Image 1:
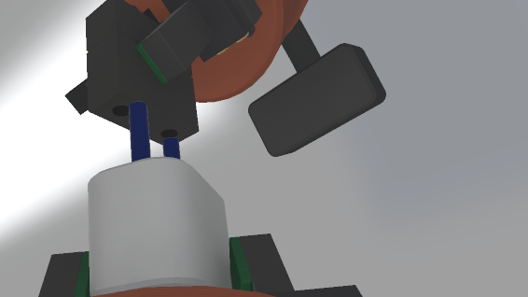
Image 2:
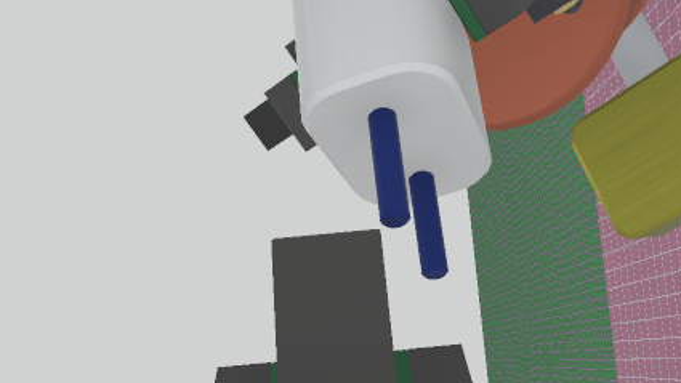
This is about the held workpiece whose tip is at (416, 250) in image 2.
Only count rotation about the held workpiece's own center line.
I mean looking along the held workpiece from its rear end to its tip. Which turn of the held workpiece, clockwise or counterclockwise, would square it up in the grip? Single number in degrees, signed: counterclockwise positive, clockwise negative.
-21.4
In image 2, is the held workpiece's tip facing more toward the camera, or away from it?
toward
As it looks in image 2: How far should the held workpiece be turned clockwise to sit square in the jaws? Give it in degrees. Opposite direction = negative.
-21.4
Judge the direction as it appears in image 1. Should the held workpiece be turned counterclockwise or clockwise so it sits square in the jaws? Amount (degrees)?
clockwise, 21.4 degrees
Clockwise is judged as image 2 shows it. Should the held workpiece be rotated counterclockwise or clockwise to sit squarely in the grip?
counterclockwise
